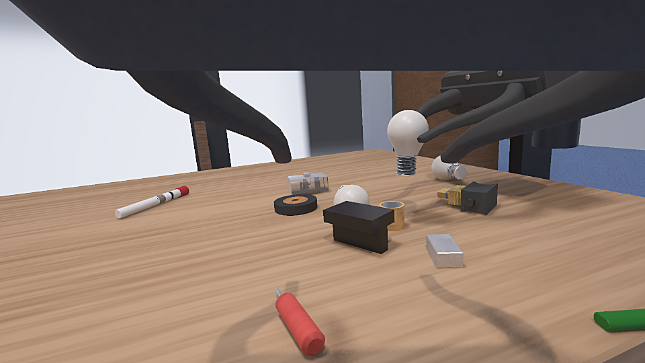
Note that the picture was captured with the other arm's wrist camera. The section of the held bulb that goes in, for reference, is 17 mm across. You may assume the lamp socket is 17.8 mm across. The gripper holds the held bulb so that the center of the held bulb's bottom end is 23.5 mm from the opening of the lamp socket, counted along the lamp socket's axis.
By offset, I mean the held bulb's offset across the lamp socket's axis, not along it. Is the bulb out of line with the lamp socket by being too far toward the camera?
No

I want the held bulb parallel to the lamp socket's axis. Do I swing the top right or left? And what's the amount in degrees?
3 deg left

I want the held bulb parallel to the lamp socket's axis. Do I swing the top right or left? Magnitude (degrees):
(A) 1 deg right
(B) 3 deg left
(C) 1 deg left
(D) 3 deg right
B
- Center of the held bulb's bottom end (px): [405, 174]
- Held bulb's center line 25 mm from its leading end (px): [407, 145]
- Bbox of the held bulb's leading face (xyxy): [396, 173, 415, 176]
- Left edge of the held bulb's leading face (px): [396, 174]
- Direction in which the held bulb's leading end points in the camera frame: [0.01, 0.98, 0.20]
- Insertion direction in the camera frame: [0.07, 0.97, 0.22]
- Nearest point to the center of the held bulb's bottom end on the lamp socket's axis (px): [390, 177]
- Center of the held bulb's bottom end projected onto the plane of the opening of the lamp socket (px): [406, 201]
